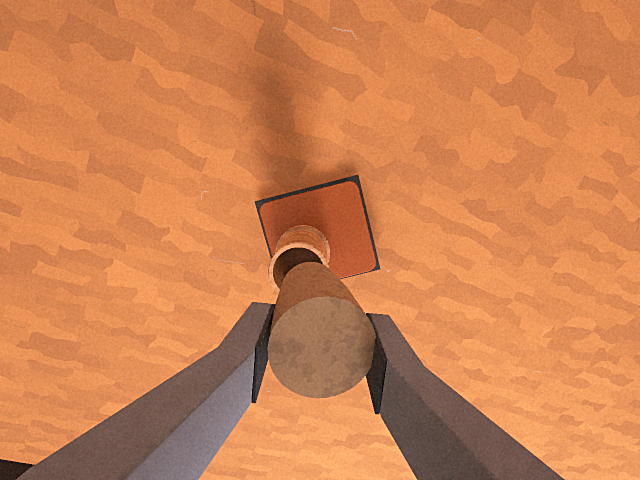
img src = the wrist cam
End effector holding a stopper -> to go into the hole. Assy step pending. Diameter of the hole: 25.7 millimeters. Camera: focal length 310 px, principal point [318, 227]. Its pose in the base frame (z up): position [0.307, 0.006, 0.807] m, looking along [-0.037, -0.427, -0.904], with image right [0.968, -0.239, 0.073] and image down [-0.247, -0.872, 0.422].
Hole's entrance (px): [298, 272]
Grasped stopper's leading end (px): [310, 289]
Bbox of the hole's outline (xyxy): [272, 247, 324, 297]
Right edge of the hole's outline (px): [324, 276]
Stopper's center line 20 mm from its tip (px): [315, 313]
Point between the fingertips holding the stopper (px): [318, 329]
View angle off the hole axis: 17°
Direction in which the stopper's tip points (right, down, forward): [-0.10, -0.16, 0.98]
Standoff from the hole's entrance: 39.0 mm
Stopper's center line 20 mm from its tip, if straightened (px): [308, 312]
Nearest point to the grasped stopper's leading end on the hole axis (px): [291, 303]
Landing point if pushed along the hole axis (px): [312, 262]
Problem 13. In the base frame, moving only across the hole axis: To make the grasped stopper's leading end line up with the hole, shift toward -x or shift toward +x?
-x
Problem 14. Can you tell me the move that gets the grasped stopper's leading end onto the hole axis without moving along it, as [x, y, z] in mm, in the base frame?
[-7.9, -3.2, 1.0]
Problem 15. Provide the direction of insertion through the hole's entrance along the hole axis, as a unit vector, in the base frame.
[0.00, -0.29, -0.96]
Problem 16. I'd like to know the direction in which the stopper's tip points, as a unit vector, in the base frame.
[-0.10, -0.26, -0.96]
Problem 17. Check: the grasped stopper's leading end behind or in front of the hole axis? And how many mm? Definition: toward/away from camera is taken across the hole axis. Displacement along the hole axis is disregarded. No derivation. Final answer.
6.2 mm in front
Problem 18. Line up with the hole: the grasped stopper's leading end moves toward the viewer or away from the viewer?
Away
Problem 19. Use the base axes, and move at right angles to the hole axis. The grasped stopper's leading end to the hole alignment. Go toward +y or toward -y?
-y
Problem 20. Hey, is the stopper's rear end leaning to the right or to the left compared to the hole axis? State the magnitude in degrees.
6° right
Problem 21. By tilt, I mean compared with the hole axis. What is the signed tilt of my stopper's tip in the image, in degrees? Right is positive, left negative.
-6°
